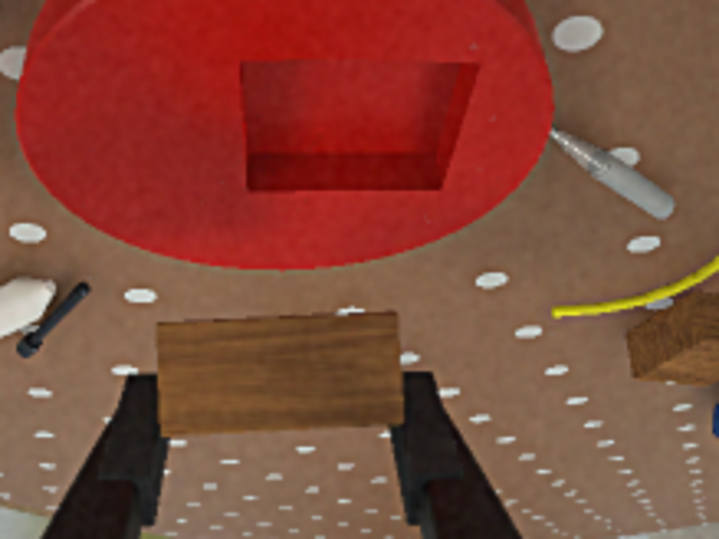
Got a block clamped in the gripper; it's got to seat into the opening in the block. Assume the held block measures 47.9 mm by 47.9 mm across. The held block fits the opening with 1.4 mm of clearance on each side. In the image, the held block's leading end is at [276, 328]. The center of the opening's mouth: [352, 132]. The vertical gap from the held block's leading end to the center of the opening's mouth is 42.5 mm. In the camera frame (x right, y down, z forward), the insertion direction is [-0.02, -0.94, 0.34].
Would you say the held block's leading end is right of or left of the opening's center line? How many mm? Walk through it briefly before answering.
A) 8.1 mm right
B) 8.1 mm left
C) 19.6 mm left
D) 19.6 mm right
Leading end at [276, 328], opening at [352, 132]
Gap along the axis ≈ 42.5 mm
Pushed straight in, it lands at [273, 172]
Its miss has a component of 81.5 px left
Scale that way ≈ 4.16 px/mm
Offset = 81.5 / 4.16 = 19.6 mm
Answer: C
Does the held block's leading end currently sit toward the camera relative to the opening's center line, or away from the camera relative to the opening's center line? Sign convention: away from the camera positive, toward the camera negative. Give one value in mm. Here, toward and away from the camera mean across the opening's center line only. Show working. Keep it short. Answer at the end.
Leading end at [276, 328], opening at [352, 132]
Gap along the axis ≈ 42.5 mm
Pushed straight in, it lands at [273, 172]
Its miss has a component of 36.1 px away from the camera
Scale that way ≈ 2.39 px/mm
Offset = 36.1 / 2.39 = 15.1 mm
Answer: 15.1
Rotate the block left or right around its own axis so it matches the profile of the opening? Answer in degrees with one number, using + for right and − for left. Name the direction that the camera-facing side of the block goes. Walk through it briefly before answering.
Across its leading end, its midline runs from [173, 334] to [379, 323]
Matched to the opening, that would run from [173, 334] to [379, 323]
So it's rolled about 0°
Answer: 0
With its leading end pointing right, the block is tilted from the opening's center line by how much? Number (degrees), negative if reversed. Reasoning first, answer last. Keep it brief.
Leading end at [276, 328]
20 mm back along its center line: [280, 417]
If it were straight, that would be at [278, 413]
The difference has a component of 1.2 px right
At about 4.52 px/mm, that's 1.2 / 4.52 = 0.3 mm
Its back end leans asin(0.3 / 20) = 1° that way, so its leading end points left
Answer: -1
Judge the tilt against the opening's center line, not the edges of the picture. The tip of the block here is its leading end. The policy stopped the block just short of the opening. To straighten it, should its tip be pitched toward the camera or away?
Its tip should be pitched away from the camera.
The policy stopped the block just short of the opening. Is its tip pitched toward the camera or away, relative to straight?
Its tip is pitched toward the camera.
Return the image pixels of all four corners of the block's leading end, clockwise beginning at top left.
[158, 322], [394, 311], [367, 333], [184, 343]
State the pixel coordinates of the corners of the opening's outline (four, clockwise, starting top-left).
[238, 60], [481, 63], [441, 191], [247, 192]
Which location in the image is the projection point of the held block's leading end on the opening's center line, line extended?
[365, 296]
